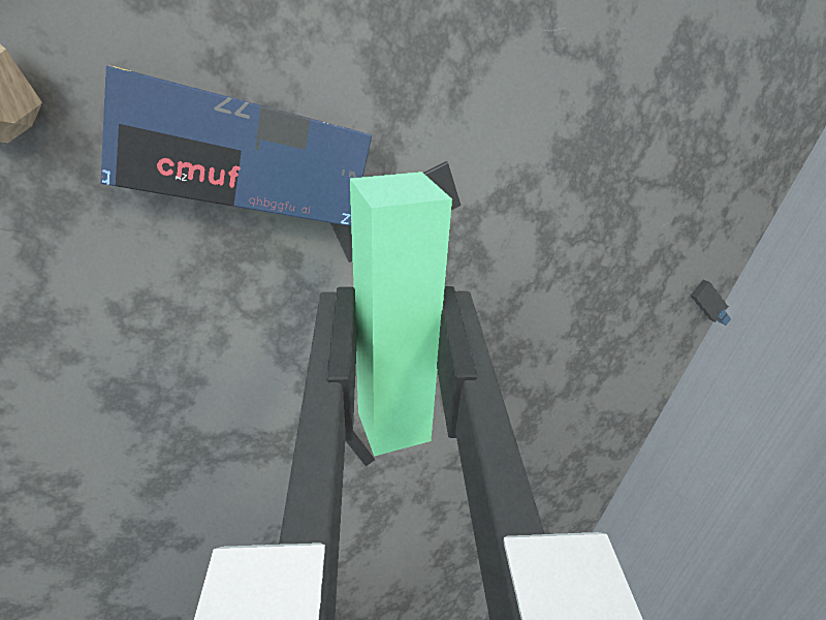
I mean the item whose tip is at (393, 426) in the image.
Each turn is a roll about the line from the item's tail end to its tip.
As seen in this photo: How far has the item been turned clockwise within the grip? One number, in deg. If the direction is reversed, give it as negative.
-16

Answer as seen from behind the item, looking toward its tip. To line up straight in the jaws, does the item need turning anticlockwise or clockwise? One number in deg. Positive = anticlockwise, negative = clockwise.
-16

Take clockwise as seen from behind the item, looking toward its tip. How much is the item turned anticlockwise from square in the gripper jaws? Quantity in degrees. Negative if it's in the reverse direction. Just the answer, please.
+16
